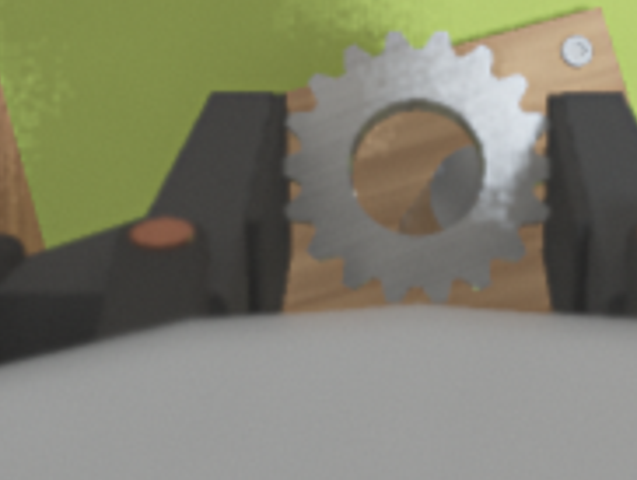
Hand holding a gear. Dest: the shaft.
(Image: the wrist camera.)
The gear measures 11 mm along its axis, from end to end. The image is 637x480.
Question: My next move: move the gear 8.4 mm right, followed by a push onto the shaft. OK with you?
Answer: Not yet. Tilt the gear's rear end 5° right and 4° up in the image, pivoting on its bottom. Then make that move, and slide it straight on.
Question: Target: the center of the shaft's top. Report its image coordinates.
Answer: (480, 195)
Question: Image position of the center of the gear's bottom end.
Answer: (417, 175)
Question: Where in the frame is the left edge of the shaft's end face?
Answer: (430, 194)
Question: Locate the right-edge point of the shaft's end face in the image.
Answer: (531, 195)
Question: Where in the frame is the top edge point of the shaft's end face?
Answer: (480, 144)
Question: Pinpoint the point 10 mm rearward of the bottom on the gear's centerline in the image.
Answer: (417, 167)
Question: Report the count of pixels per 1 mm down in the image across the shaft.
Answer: 8.9
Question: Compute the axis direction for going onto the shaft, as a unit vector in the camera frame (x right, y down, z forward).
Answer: [-0.10, 0.13, 0.99]
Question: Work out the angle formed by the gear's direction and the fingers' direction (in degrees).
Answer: 27
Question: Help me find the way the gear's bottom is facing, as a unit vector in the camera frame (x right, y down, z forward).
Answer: [0.00, 0.05, 1.00]
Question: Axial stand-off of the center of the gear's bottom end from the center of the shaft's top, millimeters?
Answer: Unclear from nearly end-on: about 0 to 18 mm. A look from the side would help.
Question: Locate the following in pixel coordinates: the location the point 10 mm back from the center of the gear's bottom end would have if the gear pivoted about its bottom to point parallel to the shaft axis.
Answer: (427, 160)
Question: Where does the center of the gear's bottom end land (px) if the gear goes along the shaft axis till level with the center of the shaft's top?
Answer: (405, 193)
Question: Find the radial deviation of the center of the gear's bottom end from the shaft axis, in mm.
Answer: 8.4
